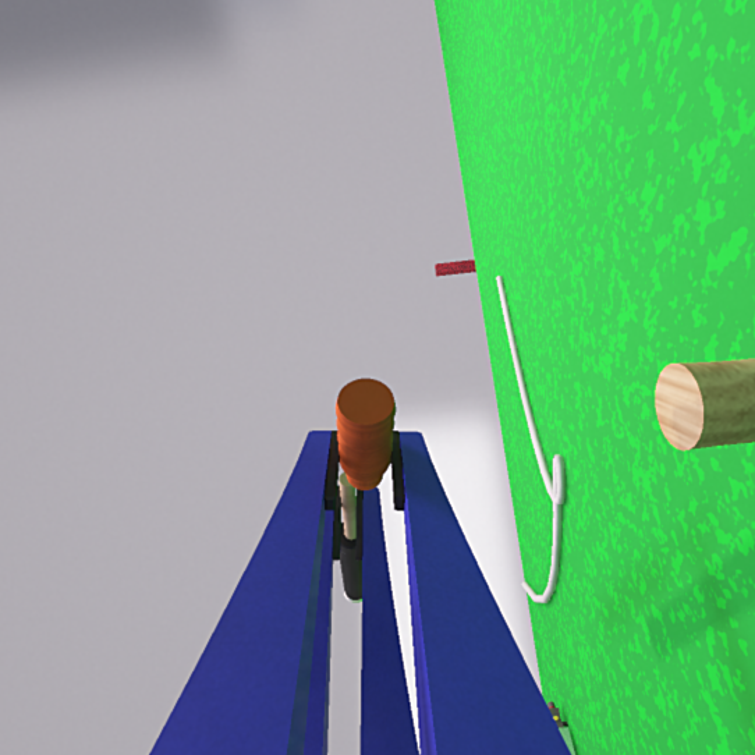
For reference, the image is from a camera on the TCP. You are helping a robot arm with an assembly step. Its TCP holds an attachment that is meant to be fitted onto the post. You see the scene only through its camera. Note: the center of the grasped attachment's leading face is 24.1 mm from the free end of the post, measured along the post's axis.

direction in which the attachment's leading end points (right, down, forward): [-0.03, 0.59, 0.80]
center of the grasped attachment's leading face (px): [365, 473]
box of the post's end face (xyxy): [339, 471, 355, 486]
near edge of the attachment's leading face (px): [366, 490]
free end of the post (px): [347, 478]

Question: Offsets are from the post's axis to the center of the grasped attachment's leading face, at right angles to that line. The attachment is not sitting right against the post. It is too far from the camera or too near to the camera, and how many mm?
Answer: Too near to the camera, by 11 mm.

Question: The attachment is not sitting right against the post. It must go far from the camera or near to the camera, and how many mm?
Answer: Far from the camera, by 11 mm.
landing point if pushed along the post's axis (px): [365, 510]
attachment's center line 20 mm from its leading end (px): [365, 433]
